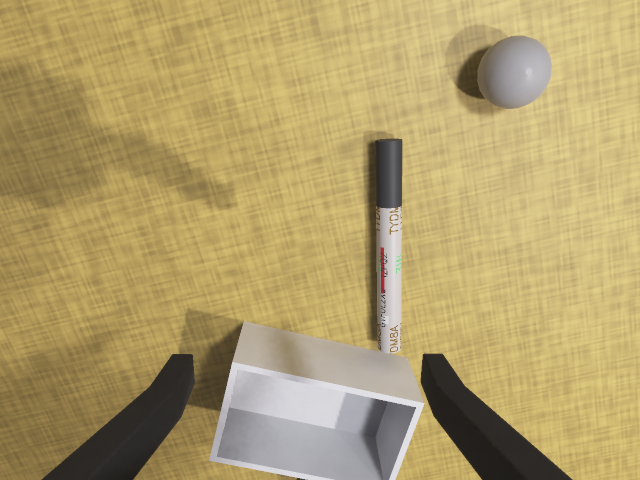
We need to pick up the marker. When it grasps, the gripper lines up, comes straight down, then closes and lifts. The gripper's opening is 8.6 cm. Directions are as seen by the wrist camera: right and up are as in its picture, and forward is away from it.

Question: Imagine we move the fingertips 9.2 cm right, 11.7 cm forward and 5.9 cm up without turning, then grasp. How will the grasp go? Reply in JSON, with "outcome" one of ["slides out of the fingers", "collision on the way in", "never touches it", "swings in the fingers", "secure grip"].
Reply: {"outcome": "collision on the way in"}

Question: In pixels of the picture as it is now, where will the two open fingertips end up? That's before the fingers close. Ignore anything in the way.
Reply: (391, 223) and (528, 223)

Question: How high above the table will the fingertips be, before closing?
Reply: 1.2 cm
